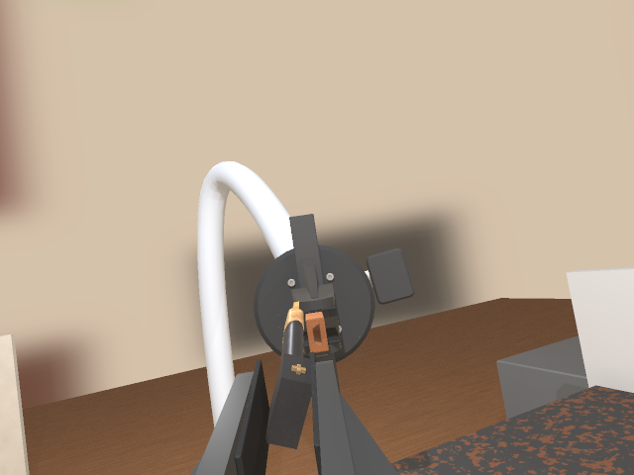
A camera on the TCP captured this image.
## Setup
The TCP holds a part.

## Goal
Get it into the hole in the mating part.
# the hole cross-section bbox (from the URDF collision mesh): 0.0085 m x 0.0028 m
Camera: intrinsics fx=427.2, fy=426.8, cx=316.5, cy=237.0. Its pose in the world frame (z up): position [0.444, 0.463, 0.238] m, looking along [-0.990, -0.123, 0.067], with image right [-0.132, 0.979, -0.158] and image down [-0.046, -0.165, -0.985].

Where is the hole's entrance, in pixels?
(317, 335)

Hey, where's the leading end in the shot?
(294, 309)

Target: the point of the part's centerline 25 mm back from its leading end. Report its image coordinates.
(293, 333)

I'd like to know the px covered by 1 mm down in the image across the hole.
2.6

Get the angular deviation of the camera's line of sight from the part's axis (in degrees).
19°

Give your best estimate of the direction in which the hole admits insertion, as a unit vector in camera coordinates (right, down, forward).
[-0.03, 0.05, 1.00]

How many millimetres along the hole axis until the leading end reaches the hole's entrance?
Unclear when looking along the axis: roughly 0 to 9 mm. A side view would help.

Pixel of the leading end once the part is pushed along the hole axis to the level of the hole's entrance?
(294, 308)

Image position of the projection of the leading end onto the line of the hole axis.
(317, 336)

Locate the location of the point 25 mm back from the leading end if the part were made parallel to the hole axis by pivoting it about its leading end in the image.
(292, 317)

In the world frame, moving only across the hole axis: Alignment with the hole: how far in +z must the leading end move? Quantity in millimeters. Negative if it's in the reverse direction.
-11.8

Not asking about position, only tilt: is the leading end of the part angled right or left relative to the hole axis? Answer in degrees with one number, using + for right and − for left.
0

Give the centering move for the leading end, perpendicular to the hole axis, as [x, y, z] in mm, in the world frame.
[-1.3, 7.0, -11.8]

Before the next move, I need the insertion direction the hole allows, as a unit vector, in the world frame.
[-0.99, -0.16, 0.02]

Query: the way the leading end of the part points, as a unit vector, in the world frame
[-0.96, -0.13, 0.23]

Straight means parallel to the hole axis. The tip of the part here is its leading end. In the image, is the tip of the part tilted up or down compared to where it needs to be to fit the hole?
up

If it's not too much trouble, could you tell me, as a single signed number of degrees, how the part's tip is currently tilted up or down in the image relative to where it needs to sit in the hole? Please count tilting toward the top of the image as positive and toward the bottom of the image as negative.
+12°

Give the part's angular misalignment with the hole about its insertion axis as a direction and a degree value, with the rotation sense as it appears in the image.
clockwise 22 deg

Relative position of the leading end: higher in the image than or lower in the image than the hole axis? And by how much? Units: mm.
higher, 10.6 mm

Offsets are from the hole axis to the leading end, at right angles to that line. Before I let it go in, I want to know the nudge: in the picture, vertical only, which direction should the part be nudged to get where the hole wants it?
Down
